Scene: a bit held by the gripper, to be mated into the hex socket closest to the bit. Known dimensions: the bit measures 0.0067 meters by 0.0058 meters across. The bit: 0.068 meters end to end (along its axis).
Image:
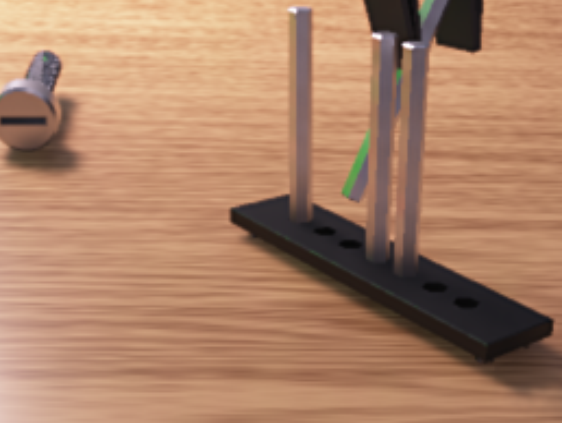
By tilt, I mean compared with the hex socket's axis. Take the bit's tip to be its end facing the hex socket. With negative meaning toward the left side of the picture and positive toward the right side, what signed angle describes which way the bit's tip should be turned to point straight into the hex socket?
+22°

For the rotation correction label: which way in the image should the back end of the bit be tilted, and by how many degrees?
Left, 22°

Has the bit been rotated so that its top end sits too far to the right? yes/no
yes

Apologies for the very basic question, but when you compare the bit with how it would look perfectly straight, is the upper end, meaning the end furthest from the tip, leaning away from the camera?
Yes

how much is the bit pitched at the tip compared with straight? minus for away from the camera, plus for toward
+7°
